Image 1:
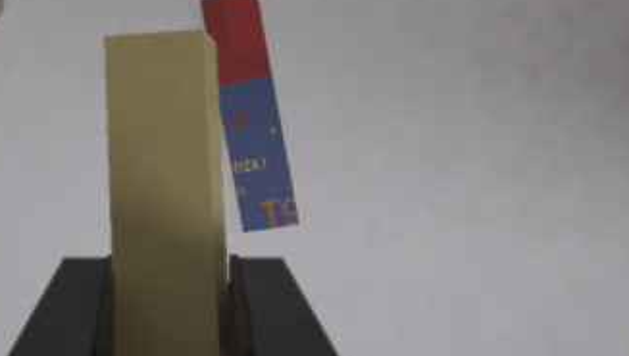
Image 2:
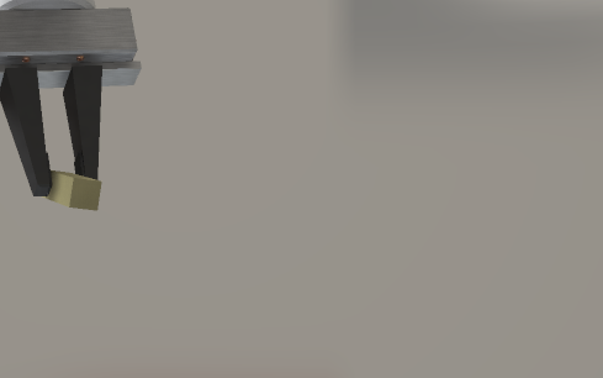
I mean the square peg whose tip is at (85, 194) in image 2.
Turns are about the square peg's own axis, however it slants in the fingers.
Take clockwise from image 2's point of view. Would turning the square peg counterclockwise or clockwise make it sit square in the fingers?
counterclockwise
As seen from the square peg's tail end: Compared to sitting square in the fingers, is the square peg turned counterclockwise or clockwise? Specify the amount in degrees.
counterclockwise, 10°
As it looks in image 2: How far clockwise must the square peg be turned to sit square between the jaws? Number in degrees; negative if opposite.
-10
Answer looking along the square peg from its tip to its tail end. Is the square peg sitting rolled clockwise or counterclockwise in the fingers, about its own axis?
clockwise
